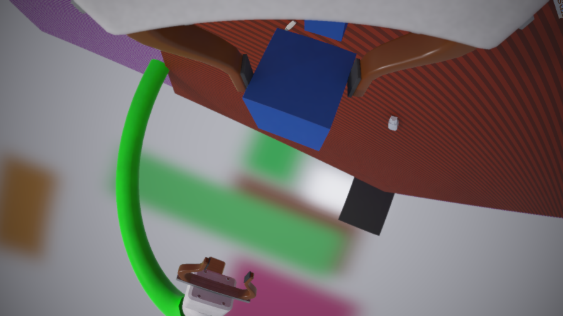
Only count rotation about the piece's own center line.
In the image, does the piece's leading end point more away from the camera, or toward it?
Away
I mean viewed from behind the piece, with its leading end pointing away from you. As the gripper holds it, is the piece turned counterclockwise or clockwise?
Clockwise
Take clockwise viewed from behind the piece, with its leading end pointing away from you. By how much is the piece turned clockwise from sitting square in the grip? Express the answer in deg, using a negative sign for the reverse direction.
19
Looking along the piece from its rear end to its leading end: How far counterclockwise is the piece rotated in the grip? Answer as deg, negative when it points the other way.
-19
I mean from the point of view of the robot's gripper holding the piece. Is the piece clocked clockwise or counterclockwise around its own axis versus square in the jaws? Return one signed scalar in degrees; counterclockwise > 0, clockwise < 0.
-19
